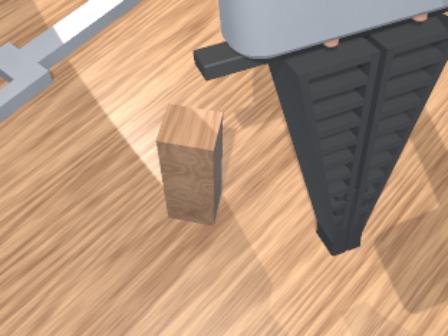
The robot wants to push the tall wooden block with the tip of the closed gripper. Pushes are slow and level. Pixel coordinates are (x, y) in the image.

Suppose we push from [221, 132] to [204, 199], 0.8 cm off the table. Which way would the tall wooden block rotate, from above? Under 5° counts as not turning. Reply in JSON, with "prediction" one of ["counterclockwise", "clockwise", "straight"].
{"prediction": "clockwise"}
